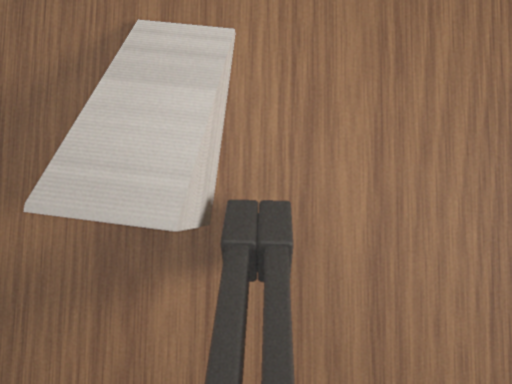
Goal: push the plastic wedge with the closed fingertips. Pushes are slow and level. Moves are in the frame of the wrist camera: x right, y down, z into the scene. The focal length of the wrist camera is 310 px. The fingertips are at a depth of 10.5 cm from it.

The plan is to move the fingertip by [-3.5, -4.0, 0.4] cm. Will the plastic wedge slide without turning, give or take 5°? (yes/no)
no
